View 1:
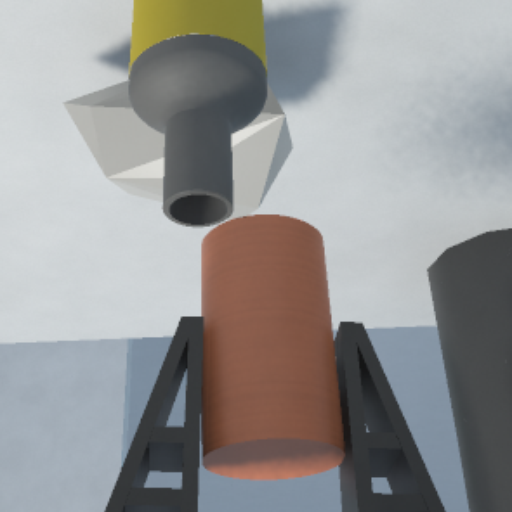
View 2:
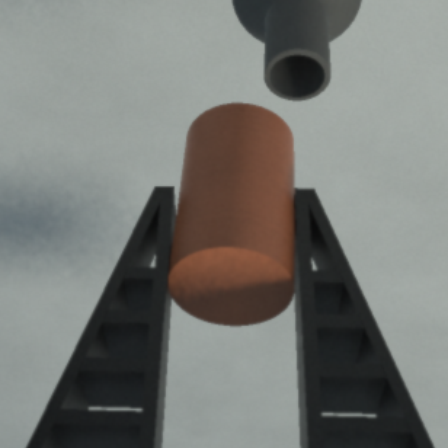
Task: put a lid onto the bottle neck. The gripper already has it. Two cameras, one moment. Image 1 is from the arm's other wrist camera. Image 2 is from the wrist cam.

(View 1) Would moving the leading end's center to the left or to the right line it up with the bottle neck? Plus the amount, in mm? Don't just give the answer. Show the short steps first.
Leading end at [262, 244], bottle neck at [198, 210]
Gap along the axis ≈ 9.5 mm
Pushed straight on, it lands at [259, 188]
Its miss has a component of 61.4 px to the right
Scale that way ≈ 6.57 px/mm
Offset = 61.4 / 6.57 = 9.3 mm
Final answer: Left, 9.3 mm
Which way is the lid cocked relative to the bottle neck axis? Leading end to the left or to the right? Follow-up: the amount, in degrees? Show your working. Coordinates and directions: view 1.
Leading end at [262, 244]
20 mm back along its center line: [269, 383]
If it were straight, that would be at [269, 382]
The difference has a component of 0.1 px to the right
At about 7.79 px/mm, that's 0.1 / 7.79 = 0.0 mm
Its rear end leans asin(0.0 / 20) = 0° that way
Final answer: 0°
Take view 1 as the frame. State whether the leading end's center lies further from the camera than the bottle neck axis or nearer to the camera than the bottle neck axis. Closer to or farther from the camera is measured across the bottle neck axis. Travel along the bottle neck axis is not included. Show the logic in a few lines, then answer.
View 1: leading end at [262, 244], bottle neck at [198, 210]
View 2: leading end at [240, 142], bottle neck at [297, 76]
Let g be the gap along the axis, d the offset away from view 1's camera, and s the offset to the right in view 1
s ≈ 9.3 mm
In view 1 it looks 4.9 mm out along the axis: 0.86 g + 0.52 d - 0.02 s = 4.9
In view 2 it looks 10.5 mm out along the axis: 0.63 g - 0.77 d + 0.01 s = 10.5
Solving: g = 9.4 mm, d = -5.8 mm
Final answer: Nearer
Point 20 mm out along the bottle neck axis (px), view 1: [198, 333]
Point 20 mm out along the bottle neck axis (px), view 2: [297, 162]
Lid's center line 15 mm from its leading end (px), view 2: [235, 210]
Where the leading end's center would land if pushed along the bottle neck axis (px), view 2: [242, 104]
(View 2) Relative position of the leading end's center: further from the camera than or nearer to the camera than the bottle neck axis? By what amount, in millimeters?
Further, 6.3 mm
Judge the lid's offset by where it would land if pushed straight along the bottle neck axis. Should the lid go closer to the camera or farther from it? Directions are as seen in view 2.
Closer
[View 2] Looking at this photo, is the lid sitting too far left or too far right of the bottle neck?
It's sitting too far left.
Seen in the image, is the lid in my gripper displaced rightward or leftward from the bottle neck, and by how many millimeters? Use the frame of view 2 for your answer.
Leftward, 9.0 mm
